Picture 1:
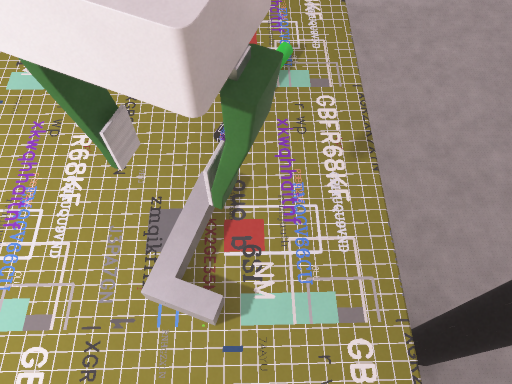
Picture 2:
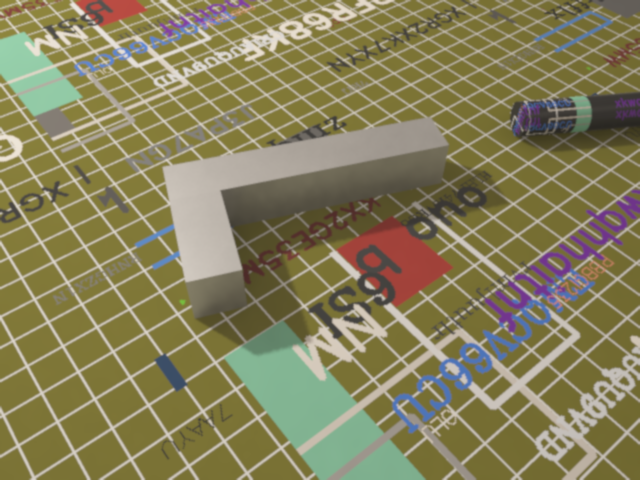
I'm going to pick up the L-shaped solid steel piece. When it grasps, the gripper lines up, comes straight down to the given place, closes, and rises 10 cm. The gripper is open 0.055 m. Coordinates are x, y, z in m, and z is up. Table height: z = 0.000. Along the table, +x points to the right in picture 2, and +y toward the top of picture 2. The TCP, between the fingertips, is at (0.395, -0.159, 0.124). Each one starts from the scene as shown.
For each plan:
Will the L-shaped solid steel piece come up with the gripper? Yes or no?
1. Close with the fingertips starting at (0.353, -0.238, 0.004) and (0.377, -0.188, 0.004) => No
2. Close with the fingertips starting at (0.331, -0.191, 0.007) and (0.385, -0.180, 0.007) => Yes
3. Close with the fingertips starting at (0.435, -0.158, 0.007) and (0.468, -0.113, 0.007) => No
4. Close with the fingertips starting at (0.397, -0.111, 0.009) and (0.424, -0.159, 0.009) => Yes
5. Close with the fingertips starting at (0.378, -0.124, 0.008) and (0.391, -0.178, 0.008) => Yes
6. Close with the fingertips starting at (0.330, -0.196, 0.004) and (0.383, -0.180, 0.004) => Yes
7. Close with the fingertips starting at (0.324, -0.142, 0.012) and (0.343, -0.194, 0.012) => No
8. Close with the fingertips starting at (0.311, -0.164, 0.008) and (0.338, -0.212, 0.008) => No
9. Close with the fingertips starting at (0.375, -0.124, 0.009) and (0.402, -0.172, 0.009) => Yes
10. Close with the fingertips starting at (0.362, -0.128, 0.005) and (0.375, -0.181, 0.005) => No
